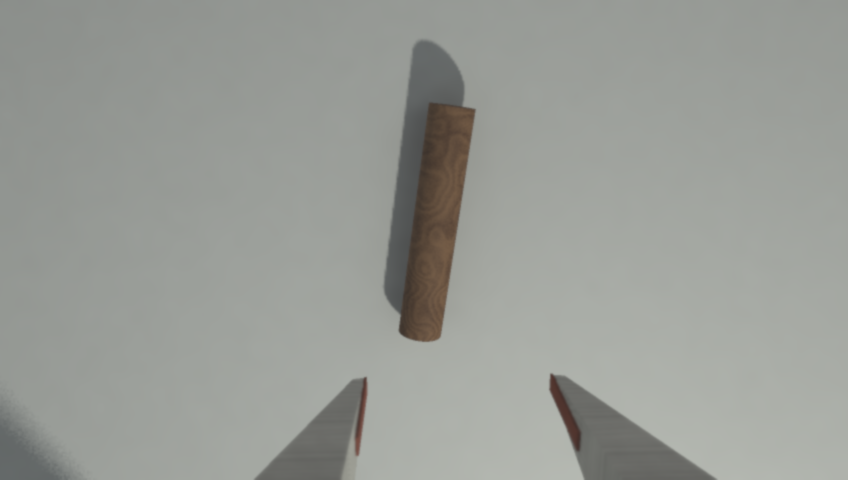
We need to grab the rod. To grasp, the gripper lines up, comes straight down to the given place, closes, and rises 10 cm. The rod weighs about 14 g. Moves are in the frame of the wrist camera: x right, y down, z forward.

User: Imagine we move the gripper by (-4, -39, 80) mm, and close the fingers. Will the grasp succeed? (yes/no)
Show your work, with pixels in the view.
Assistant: Open fingertips: (377, 239) and (498, 237)
Their height above the table: 8 mm
Way in: clear.
The fingers overlap it by 10 mm from their tips.
Width at the pads: 17 mm
Once gripped, the pads press on it about 5° from head-on.
Weight: about 14 g
Center of mass: (435, 224), 6 mm horizontally from the middle of where it's gripped
The pads can hold that.
Answer: yes
